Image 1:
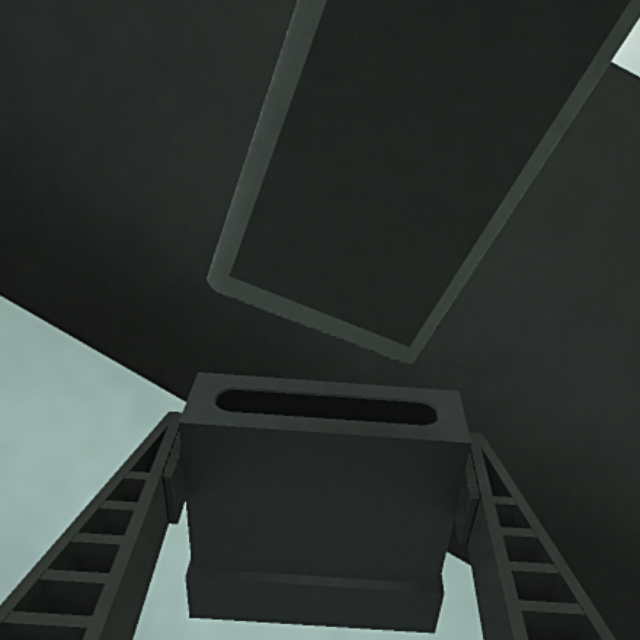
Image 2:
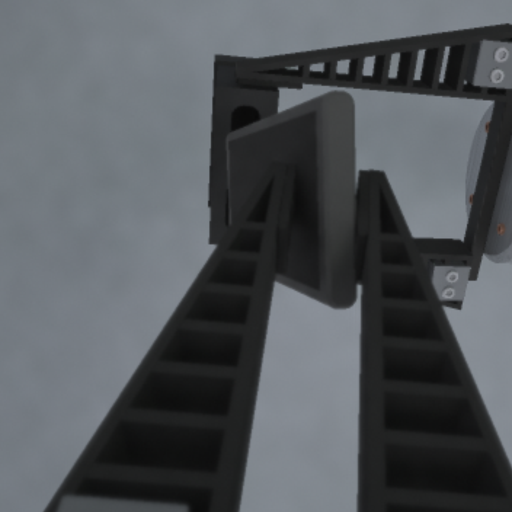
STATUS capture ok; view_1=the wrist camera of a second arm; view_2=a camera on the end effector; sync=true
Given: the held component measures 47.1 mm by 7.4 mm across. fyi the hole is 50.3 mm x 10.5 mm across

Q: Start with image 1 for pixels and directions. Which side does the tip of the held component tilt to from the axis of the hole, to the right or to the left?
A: Left
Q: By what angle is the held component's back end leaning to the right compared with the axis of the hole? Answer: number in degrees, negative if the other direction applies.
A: 20
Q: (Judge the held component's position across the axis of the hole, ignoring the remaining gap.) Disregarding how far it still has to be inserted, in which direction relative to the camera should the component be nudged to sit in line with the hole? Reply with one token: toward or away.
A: toward
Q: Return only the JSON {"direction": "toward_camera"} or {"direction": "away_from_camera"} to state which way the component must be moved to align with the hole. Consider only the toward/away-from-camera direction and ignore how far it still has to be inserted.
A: {"direction": "toward_camera"}
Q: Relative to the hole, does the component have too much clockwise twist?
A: No.
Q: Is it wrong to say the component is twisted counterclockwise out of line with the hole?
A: No
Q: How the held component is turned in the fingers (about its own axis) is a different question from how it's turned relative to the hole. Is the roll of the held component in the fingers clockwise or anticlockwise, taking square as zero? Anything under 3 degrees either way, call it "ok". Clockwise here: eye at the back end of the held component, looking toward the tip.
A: Anticlockwise
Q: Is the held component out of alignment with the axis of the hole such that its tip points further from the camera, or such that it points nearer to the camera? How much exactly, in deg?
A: 11 degrees further
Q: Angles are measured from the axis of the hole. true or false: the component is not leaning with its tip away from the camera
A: false
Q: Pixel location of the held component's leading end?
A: (314, 321)
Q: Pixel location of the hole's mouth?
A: (327, 405)
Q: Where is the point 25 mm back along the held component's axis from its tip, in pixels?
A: (366, 216)
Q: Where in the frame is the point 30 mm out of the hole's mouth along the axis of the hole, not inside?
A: (336, 273)
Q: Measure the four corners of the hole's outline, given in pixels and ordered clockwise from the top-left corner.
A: (220, 386), (434, 402), (439, 425), (213, 409)
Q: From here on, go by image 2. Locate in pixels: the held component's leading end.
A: (237, 198)
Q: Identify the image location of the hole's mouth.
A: (242, 171)
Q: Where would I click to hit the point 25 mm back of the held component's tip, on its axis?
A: (253, 198)
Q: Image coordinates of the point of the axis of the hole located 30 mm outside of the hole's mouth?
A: (243, 199)
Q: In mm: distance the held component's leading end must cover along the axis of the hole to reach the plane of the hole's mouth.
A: 18.9 mm
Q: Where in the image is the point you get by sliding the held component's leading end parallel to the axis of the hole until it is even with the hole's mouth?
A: (237, 181)
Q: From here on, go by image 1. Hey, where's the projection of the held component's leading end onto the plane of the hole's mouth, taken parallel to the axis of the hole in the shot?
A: (310, 400)
